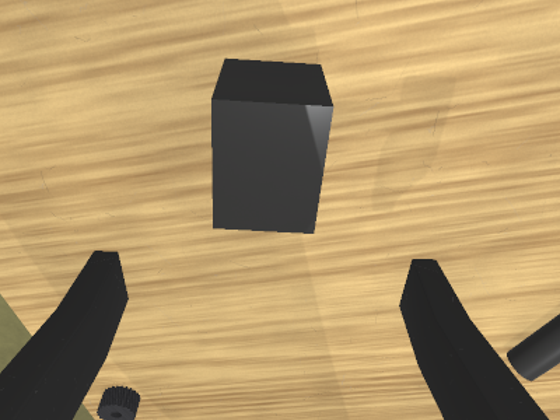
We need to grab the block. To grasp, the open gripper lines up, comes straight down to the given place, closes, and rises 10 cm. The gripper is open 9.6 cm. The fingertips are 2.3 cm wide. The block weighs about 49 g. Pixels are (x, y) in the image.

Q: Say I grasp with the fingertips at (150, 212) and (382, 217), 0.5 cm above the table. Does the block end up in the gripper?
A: No.
